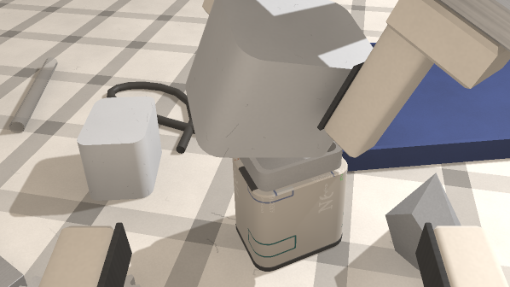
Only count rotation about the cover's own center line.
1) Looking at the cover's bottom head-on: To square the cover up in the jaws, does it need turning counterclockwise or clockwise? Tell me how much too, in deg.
26 deg clockwise
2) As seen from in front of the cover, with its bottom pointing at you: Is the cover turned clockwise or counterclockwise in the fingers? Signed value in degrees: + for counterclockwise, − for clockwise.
26
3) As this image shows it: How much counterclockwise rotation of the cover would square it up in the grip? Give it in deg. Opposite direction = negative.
26
